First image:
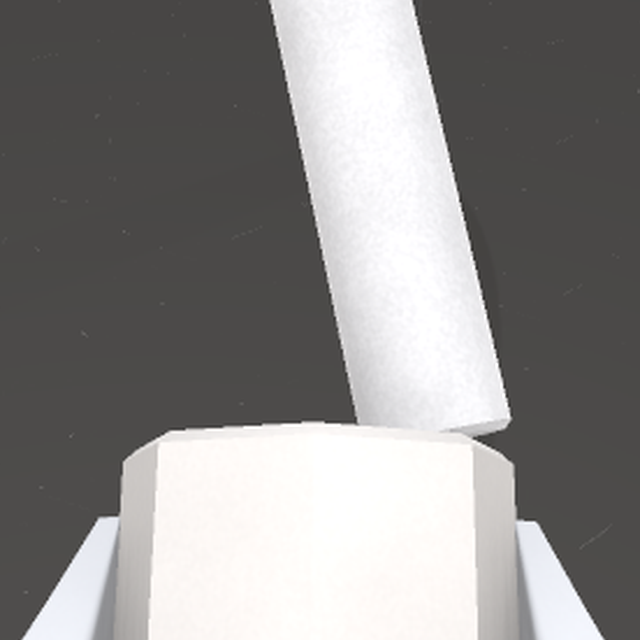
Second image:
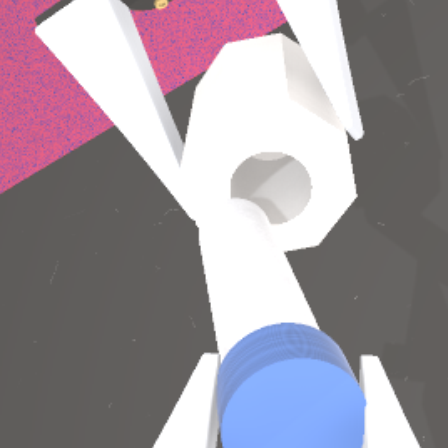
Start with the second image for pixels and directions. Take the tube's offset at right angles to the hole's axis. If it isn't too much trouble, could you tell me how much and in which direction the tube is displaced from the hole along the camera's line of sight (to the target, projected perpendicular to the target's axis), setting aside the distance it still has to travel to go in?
12.1 mm away from the camera
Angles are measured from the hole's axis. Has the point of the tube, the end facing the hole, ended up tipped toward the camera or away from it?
Away from it
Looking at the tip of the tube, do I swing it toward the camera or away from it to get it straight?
Toward
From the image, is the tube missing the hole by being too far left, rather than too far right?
Yes
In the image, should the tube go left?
No
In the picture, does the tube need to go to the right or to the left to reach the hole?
It needs to go to the right.
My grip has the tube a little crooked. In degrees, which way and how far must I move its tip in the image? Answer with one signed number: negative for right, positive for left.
-7°
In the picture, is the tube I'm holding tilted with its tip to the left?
Yes
